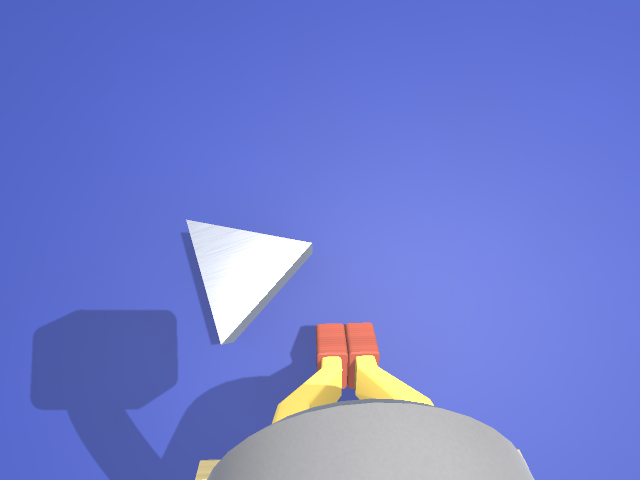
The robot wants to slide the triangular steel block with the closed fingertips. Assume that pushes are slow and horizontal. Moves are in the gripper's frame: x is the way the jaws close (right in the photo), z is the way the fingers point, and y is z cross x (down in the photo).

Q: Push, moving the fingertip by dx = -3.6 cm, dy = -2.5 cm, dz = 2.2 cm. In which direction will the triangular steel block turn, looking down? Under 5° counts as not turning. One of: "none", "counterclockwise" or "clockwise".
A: counterclockwise

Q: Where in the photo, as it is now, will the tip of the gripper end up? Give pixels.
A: [257, 264]
